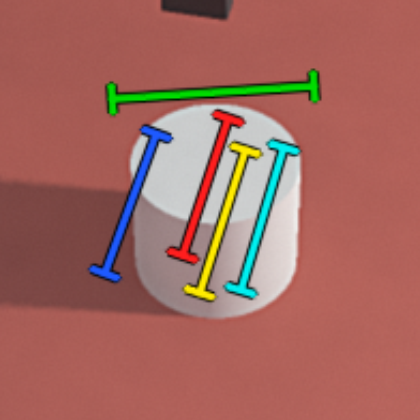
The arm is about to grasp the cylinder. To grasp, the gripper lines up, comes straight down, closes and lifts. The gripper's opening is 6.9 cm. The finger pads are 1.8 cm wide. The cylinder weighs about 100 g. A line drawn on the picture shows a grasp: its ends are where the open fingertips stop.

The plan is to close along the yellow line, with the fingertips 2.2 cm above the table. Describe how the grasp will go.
It's held firmly, and lifts cleanly.
